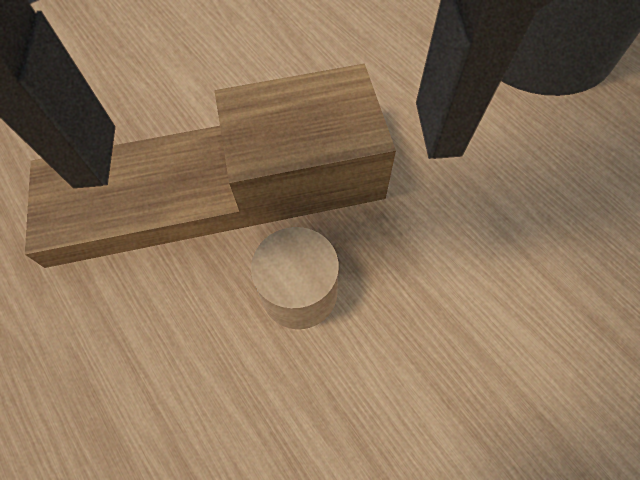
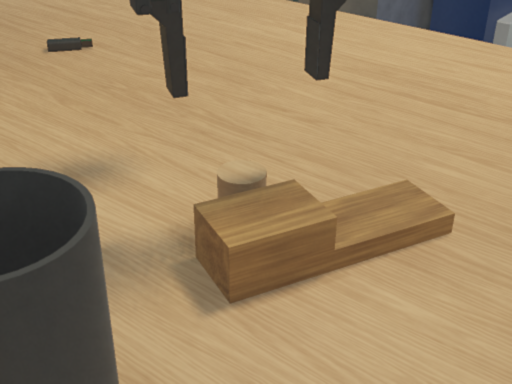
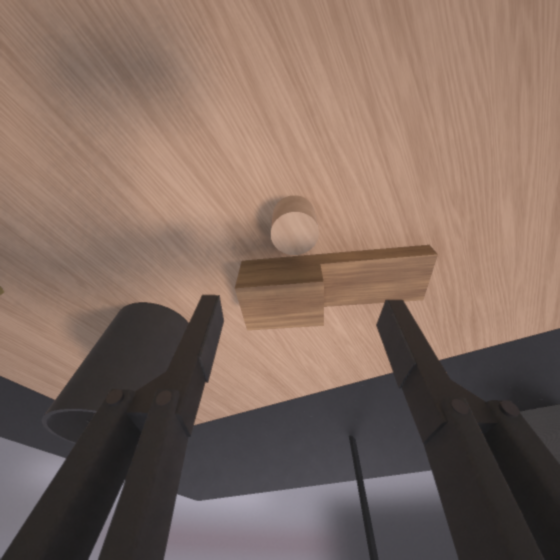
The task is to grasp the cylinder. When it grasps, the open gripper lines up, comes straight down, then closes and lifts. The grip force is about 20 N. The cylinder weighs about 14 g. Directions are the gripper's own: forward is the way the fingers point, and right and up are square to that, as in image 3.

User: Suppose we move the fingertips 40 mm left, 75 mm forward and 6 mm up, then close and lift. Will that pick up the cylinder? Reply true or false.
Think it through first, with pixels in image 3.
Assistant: Open fingertips: (186, 226) and (295, 228)
Their height above the table: 16 mm
Way in: a finger hits the cylinder at (297, 225).
Answer: false

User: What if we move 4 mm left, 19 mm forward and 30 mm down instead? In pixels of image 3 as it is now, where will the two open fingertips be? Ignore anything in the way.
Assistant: (227, 321) and (351, 324)

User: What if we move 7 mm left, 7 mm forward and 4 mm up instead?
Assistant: (210, 292) and (364, 296)

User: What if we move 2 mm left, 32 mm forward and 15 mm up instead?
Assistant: (227, 247) and (367, 250)

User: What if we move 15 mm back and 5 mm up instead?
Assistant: (213, 324) and (393, 328)

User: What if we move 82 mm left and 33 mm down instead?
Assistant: (86, 345) and (221, 349)

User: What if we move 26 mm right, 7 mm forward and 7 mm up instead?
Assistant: (276, 289) and (433, 293)

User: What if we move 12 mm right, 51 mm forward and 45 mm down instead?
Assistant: (258, 303) and (360, 306)

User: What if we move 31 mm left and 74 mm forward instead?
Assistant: (200, 234) and (307, 236)
